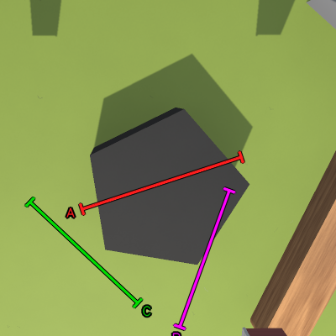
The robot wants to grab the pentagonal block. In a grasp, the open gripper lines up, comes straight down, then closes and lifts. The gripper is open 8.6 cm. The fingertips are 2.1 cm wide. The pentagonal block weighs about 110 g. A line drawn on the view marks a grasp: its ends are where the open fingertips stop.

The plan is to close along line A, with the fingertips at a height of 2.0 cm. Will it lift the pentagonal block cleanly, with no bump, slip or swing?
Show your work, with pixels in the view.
Open fingertips: (81, 209) and (241, 157)
Way in: clear.
The fingers overlap it by 1.0 cm from their tips.
Width at the pads: 7.5 cm
Once gripped, the pads press on it about 20° from head-on.
Weight: about 110 g
Center of mass: (162, 188), 0.4 cm horizontally from the middle of where it's gripped
The pads can hold that.
Answer: Yes.
